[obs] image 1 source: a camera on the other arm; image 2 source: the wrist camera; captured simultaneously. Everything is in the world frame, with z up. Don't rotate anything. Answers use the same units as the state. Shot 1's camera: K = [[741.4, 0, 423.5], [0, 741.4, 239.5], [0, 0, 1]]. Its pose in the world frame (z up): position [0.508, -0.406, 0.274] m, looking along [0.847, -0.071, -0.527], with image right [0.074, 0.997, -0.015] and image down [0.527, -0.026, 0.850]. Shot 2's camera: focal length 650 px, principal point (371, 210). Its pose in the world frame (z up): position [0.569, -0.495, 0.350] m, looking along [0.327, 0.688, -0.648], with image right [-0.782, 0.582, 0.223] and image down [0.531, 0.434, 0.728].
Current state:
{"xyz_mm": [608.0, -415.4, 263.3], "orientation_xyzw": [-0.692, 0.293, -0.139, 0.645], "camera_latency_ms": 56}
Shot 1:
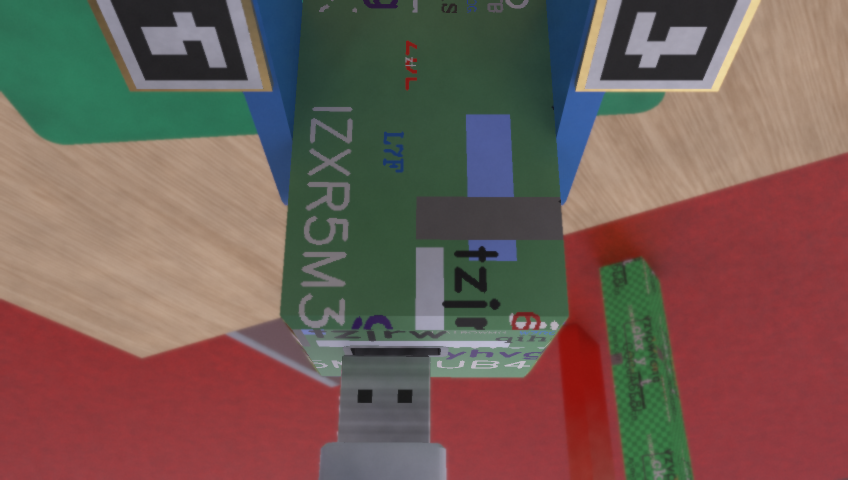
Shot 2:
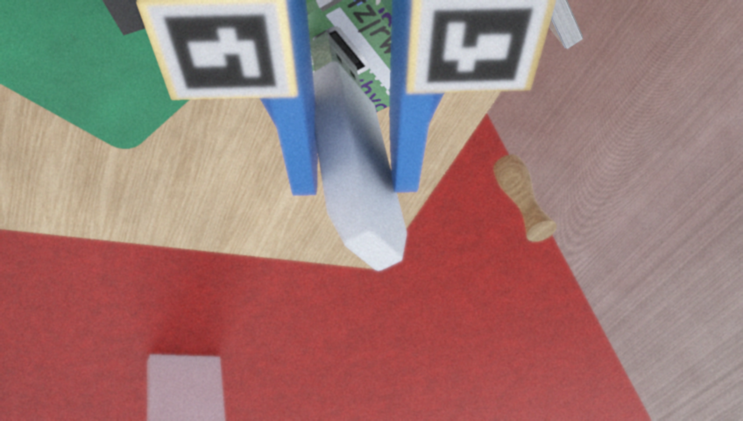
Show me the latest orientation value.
[-0.692, 0.293, -0.139, 0.645]
